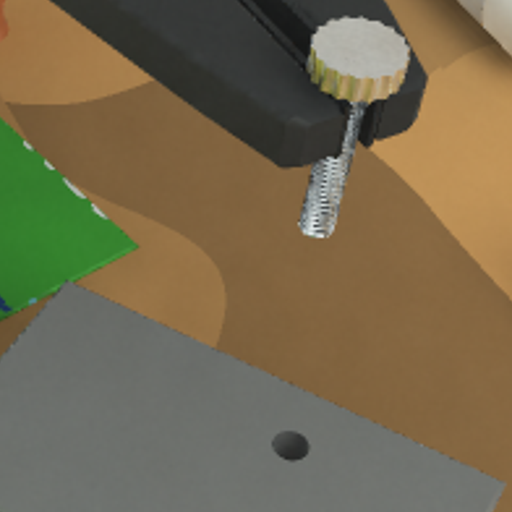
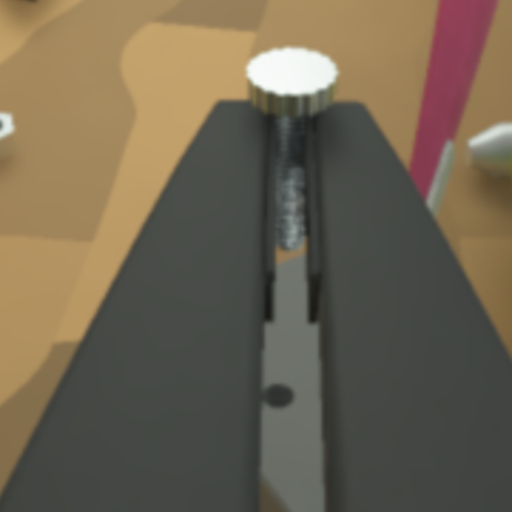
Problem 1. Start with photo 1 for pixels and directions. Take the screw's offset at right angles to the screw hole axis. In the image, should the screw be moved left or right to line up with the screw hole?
Right
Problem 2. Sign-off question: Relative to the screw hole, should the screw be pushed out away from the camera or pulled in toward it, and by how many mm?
In toward the camera, 3.4 mm
